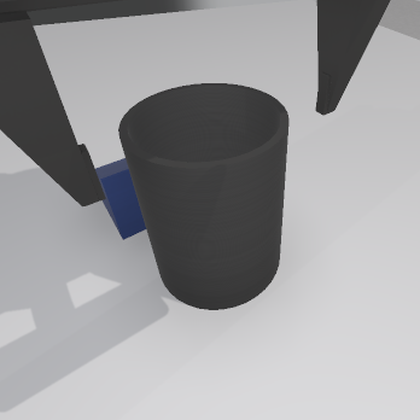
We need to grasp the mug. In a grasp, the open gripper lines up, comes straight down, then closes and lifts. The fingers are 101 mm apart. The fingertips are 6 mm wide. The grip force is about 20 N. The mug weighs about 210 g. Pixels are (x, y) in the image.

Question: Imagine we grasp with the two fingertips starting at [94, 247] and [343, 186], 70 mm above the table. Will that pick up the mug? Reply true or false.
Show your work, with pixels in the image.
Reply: Way in: clear.
The fingers overlap it by 24 mm from their tips.
They only catch its edge, so the first finger pushes it aside.
Answer: false
